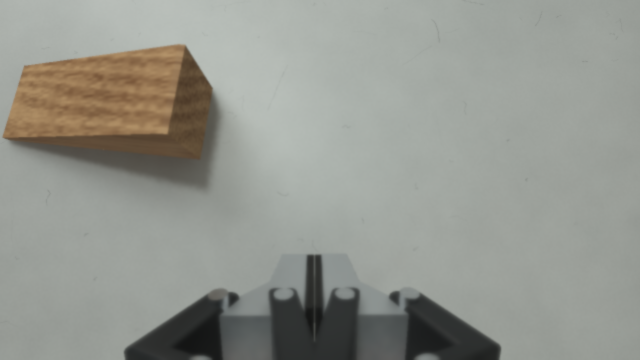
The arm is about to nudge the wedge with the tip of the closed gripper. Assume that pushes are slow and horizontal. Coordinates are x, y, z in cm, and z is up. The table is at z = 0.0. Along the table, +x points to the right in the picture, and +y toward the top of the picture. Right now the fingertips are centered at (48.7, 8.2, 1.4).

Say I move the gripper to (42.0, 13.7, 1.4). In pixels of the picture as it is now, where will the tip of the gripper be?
(122, 107)

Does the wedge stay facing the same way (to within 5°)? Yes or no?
No

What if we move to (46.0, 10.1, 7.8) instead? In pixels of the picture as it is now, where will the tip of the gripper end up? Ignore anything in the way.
(119, 165)
